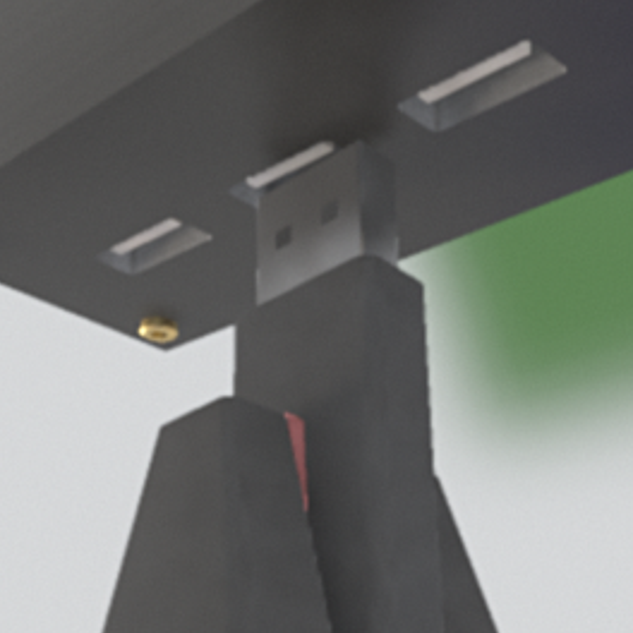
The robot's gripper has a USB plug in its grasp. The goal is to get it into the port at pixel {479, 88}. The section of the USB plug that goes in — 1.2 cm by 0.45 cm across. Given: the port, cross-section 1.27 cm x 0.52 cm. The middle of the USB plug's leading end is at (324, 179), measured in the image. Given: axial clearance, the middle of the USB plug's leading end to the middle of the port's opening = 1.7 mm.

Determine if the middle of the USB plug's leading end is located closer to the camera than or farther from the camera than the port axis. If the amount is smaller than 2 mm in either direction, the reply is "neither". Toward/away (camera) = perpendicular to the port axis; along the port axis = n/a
Farther
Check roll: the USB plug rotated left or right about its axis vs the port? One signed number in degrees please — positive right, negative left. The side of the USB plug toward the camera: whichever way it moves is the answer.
0
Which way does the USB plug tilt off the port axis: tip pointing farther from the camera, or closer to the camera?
Farther
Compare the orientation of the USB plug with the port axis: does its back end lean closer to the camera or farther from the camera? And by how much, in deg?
Closer, 4°
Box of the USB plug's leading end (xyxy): [256, 137, 395, 218]
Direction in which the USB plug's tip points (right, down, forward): [0.02, -0.88, 0.48]
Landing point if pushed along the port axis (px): (325, 162)
